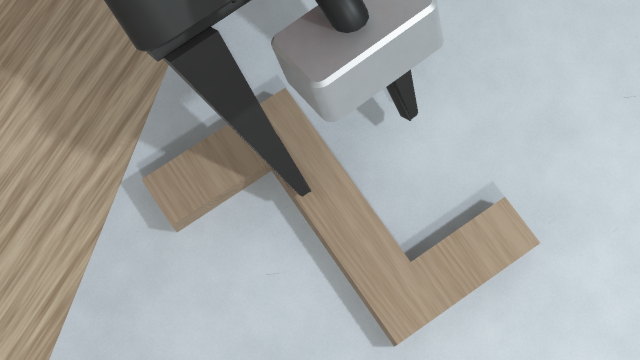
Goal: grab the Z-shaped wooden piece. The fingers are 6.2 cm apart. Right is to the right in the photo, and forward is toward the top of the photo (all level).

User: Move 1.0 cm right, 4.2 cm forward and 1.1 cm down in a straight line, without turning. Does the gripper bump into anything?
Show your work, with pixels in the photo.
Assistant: Path of the gripper's tip: [357, 153] to [373, 83]
Height above the table: 2.3 cm to 1.1 cm
After 0.4 cm, a finger hits the Z-shaped wooden piece at [305, 178].
Answer: Yes.
